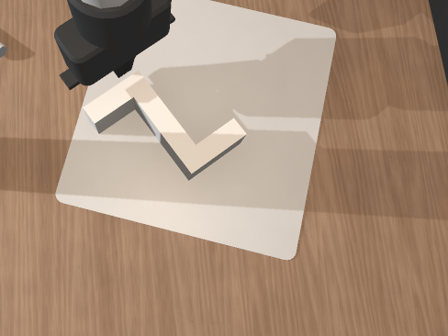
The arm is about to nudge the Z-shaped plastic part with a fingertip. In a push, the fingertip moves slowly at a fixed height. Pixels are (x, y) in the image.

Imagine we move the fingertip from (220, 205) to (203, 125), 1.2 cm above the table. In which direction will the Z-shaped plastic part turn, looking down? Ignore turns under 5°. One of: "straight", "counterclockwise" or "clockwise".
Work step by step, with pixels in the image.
In the image, it goes mostly up.
The center of mass is at (163, 126).
The push's line passes right of the center of mass.
Pushing up, right of the center of mass, turns it counterclockwise.
Answer: counterclockwise
